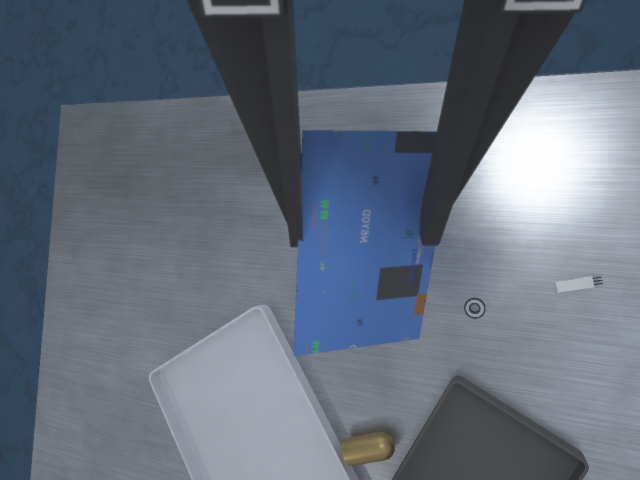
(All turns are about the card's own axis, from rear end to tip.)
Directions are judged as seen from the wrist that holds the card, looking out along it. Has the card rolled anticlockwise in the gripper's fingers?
yes

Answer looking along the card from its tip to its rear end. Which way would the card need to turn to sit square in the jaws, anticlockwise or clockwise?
anticlockwise
